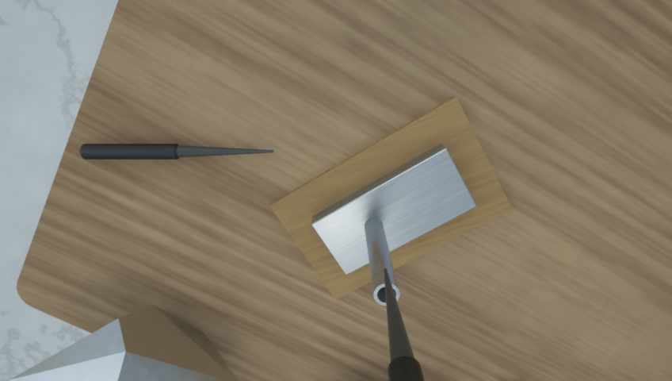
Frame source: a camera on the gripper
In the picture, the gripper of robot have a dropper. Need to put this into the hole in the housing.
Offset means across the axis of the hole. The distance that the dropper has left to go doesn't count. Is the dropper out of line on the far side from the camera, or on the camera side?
On the camera side, 10.1 mm.
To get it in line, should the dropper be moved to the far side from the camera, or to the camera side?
To the far side from the camera, 10.1 mm.
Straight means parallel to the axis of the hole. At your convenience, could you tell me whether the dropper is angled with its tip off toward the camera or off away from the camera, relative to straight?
Away
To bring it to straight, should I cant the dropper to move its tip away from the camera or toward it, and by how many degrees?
Tip toward the camera, 2°
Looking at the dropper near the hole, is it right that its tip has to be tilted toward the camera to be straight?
Yes
